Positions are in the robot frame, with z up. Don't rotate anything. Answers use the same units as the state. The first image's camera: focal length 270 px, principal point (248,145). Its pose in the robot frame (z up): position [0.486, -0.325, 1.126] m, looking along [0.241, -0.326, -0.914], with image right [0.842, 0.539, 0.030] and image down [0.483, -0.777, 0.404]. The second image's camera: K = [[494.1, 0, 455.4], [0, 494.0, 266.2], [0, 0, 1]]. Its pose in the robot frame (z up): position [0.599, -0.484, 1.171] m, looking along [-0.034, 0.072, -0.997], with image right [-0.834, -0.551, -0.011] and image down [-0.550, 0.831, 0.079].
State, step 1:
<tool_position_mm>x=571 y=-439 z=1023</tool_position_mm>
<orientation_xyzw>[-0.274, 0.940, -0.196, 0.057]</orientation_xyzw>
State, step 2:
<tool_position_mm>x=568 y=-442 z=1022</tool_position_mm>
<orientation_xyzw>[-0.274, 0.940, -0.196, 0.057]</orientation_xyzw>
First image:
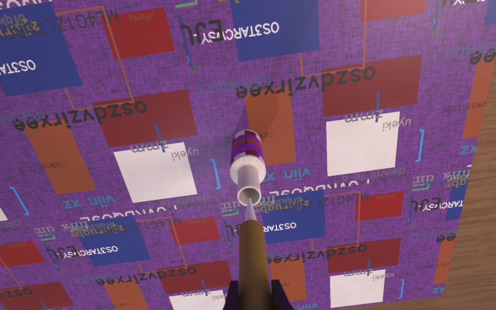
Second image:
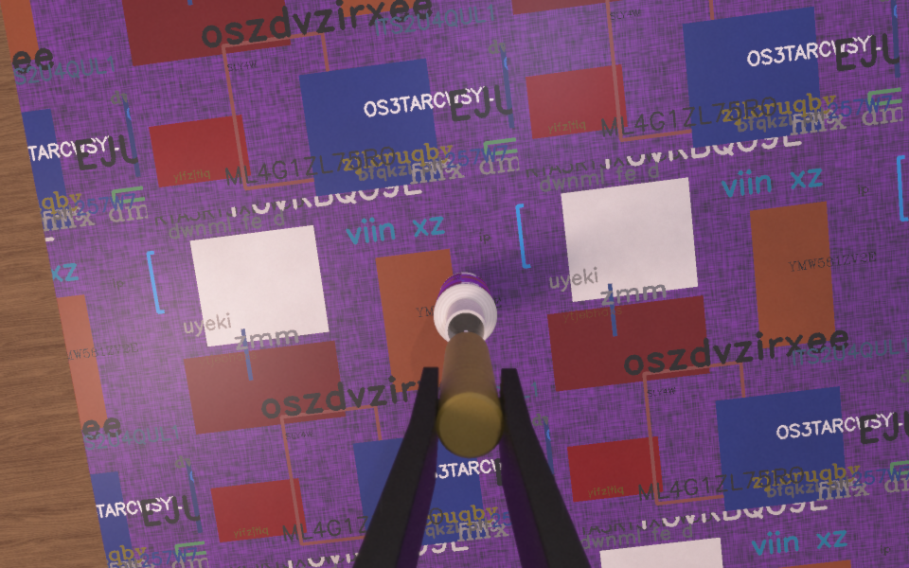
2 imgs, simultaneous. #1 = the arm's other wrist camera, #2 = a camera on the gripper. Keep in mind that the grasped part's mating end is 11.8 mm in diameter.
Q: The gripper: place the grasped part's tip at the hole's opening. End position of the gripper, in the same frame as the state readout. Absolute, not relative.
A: x=568 y=-442 z=1018

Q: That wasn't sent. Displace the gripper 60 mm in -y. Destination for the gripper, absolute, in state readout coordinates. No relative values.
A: x=568 y=-502 z=1022
